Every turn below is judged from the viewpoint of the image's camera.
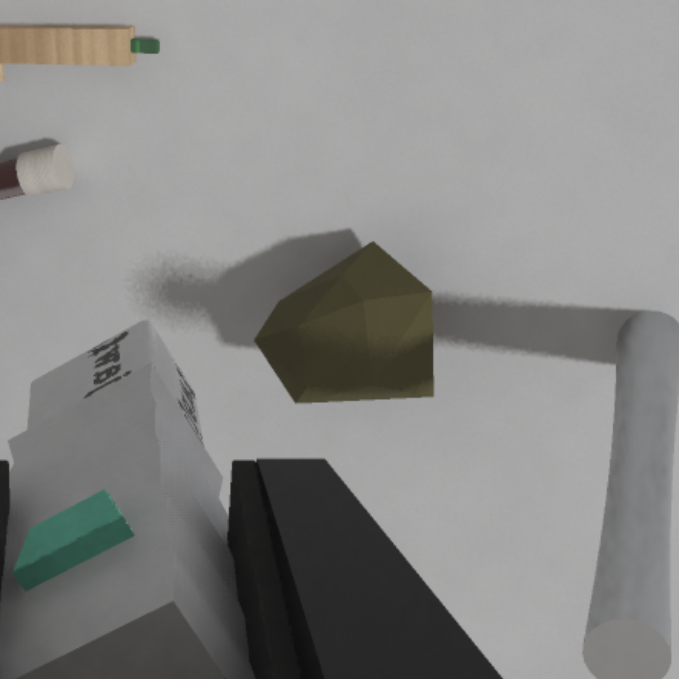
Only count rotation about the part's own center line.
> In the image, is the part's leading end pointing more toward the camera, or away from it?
away
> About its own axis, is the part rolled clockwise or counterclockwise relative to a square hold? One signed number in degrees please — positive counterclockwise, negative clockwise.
31
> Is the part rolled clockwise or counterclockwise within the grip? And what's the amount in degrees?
31° counterclockwise
